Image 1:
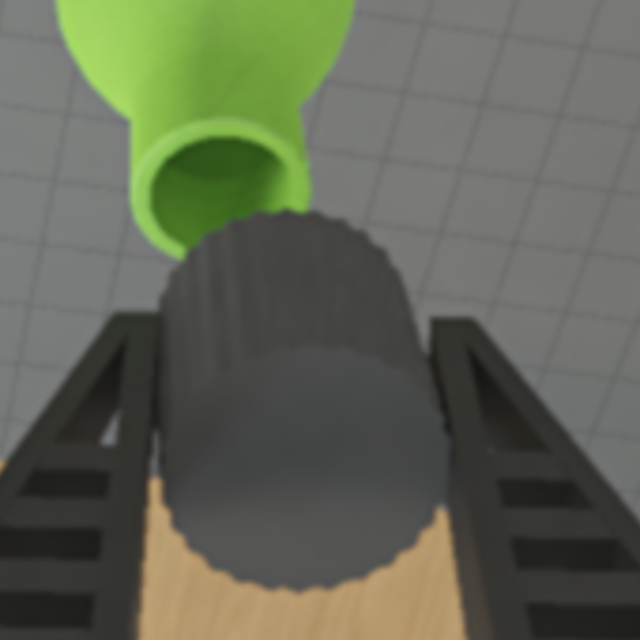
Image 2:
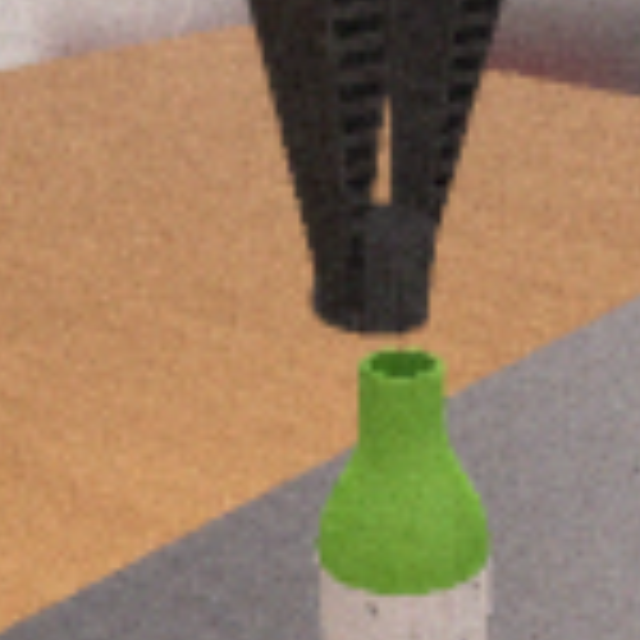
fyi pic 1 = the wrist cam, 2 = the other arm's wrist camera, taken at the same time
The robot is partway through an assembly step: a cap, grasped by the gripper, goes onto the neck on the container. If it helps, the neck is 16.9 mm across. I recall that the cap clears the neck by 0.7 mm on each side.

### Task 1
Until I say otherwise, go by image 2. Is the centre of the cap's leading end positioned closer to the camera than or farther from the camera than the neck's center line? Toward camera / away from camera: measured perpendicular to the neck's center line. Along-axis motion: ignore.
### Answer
closer

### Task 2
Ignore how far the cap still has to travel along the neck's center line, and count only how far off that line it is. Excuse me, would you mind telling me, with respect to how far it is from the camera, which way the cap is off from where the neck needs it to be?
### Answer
Too near the camera

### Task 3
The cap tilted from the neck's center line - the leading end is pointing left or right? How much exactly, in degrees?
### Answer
left, 7°

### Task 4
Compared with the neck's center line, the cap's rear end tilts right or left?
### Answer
right

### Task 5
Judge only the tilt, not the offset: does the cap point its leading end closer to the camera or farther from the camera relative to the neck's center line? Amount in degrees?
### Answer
farther, 4°

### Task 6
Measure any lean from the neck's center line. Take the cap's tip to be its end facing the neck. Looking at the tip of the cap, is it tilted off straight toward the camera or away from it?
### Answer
Away

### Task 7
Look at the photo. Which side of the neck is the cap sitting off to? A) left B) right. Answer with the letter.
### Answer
A

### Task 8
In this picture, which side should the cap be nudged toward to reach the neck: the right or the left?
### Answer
It should be nudged toward the right.
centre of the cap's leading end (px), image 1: (283, 320)
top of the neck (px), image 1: (222, 196)
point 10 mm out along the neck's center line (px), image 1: (227, 270)
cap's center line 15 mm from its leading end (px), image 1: (301, 440)
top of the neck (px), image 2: (401, 363)
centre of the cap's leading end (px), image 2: (369, 311)
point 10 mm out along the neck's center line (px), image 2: (401, 315)
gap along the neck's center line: 12 mm
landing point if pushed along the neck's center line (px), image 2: (370, 367)
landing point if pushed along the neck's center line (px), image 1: (272, 232)
